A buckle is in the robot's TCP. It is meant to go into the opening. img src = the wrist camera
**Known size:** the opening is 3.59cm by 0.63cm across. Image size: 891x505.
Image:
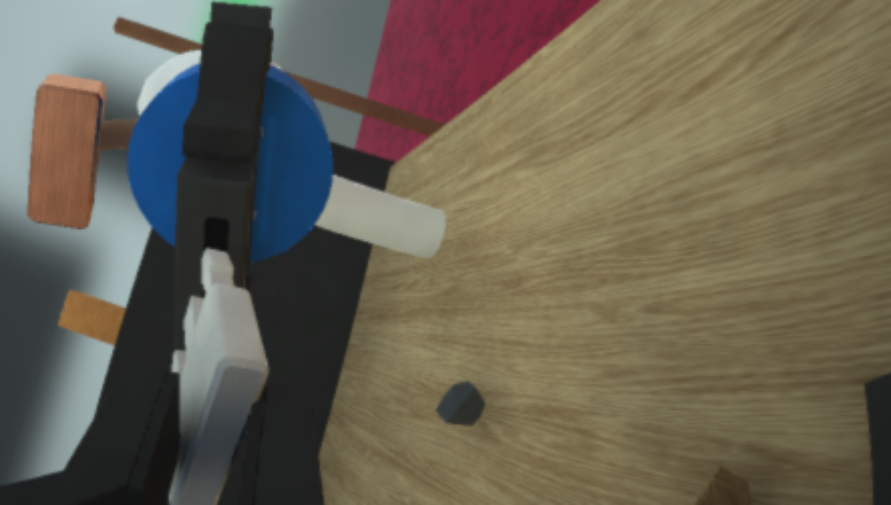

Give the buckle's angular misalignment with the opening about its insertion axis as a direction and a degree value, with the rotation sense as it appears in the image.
clockwise 13.0 deg
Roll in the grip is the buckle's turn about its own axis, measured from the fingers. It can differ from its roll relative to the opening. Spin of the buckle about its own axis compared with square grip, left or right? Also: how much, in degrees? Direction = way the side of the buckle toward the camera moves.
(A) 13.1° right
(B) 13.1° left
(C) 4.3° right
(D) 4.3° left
A
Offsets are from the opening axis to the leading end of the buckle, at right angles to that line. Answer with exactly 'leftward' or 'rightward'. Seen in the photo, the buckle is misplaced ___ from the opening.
leftward
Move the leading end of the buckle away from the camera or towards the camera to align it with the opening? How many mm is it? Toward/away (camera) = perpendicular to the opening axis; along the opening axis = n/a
Away, 6 mm
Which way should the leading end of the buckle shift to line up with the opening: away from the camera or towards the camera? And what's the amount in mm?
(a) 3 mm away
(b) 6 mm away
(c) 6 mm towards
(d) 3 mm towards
b
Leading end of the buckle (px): [198, 309]
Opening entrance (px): [214, 279]
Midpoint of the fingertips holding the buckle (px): [215, 417]
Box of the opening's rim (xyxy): [200, 216, 229, 335]
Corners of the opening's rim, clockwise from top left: [204, 216], [229, 219], [223, 335], [200, 332]
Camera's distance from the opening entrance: 16.2 cm
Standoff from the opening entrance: 25 mm
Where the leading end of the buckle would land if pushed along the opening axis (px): [210, 258]
